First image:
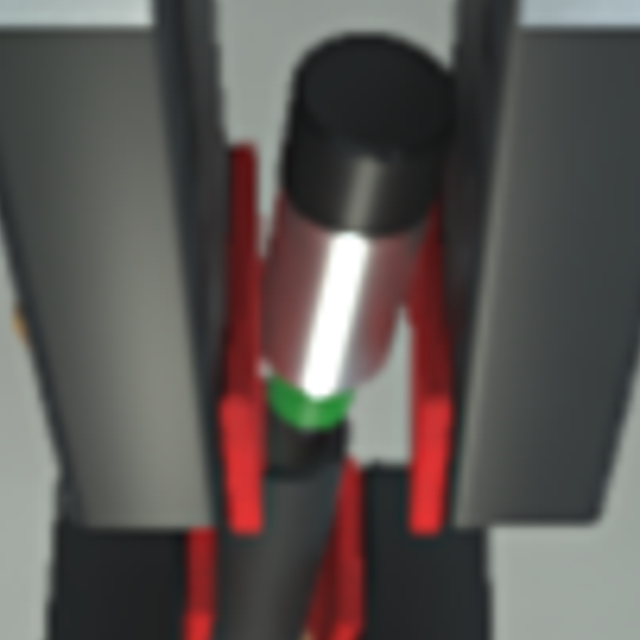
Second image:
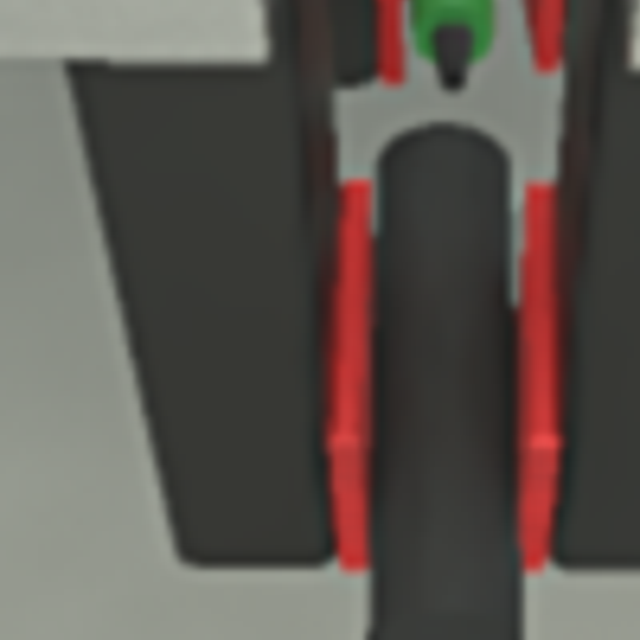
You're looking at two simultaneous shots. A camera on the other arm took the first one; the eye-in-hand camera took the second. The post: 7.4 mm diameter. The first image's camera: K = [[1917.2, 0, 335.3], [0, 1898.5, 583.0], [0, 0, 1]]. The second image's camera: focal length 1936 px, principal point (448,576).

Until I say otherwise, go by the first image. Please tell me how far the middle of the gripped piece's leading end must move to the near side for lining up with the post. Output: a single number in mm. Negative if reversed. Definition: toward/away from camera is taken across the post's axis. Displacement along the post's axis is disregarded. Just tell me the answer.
3.3
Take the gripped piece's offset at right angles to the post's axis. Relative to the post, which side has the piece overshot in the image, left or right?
Left
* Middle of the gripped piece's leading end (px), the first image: (288,426)
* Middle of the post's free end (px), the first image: (303,425)
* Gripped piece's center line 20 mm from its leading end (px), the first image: (267,541)
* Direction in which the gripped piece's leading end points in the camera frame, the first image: [0.12, -0.47, -0.88]
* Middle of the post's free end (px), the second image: (452,82)
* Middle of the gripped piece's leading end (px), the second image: (443,167)
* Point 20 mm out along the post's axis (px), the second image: (450,282)
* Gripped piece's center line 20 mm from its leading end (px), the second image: (444,373)
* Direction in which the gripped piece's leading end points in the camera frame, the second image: [-0.01, -0.87, 0.49]
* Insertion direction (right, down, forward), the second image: [0.01, -0.87, 0.50]
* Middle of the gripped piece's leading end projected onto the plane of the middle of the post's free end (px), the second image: (444,113)
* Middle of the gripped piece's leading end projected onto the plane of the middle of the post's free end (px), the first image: (295,389)
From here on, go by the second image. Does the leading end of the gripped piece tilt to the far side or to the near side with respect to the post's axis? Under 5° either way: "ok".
ok
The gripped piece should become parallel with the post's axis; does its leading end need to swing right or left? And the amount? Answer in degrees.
1° right
